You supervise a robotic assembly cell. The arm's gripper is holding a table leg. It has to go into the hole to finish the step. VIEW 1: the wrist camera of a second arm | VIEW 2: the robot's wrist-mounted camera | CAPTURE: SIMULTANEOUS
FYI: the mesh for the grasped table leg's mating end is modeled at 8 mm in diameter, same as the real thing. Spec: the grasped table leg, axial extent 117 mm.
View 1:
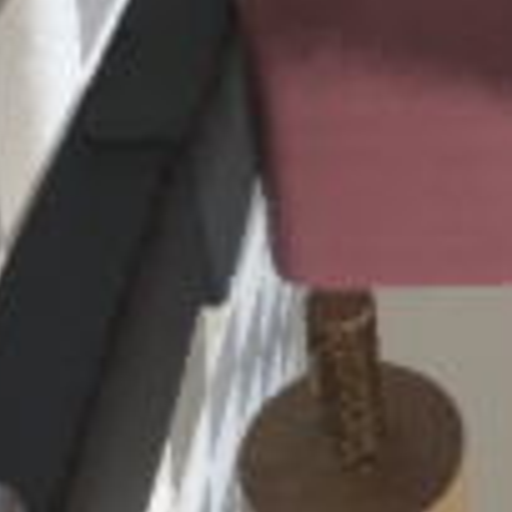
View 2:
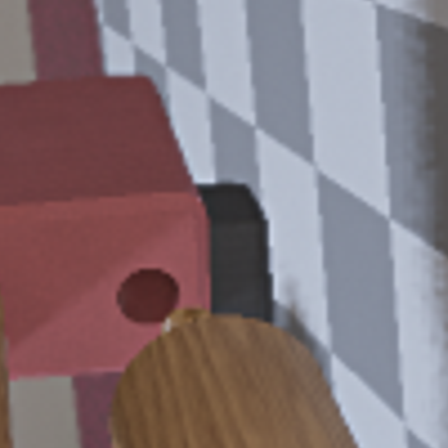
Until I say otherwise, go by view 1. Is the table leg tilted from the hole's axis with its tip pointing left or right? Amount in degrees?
1° right
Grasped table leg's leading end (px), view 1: (338, 300)
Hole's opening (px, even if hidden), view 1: (369, 219)
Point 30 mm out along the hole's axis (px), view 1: (388, 428)
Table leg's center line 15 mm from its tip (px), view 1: (348, 400)
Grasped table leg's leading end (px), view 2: (190, 332)
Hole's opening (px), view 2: (148, 296)
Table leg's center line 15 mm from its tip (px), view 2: (209, 386)
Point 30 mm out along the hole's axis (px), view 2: (179, 407)
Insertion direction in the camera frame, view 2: [0.01, -0.35, 0.94]
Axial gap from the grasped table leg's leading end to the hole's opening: 11 mm
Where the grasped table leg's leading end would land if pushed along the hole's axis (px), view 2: (178, 295)
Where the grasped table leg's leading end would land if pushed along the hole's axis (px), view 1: (330, 221)
